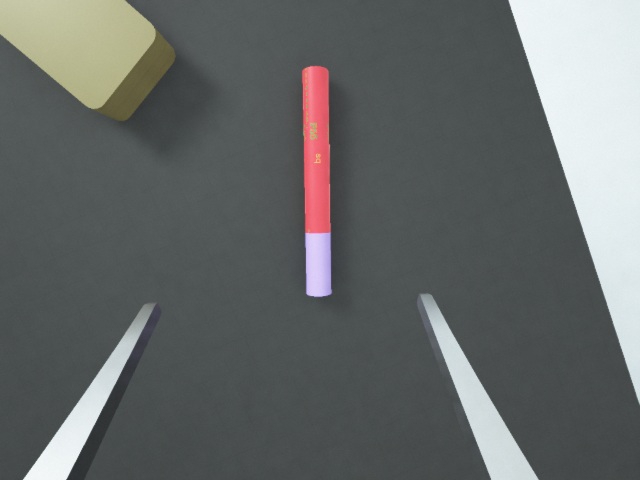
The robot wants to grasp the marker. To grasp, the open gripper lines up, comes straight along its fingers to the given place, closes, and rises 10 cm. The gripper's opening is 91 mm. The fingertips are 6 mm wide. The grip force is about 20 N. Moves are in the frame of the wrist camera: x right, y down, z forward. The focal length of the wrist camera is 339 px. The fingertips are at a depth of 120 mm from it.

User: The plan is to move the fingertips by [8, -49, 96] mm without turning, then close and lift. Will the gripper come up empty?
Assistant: No.

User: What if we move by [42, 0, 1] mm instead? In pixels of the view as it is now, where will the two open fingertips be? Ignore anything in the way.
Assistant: [278, 306] and [533, 297]

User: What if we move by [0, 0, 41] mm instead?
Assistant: [200, 289] and [393, 283]
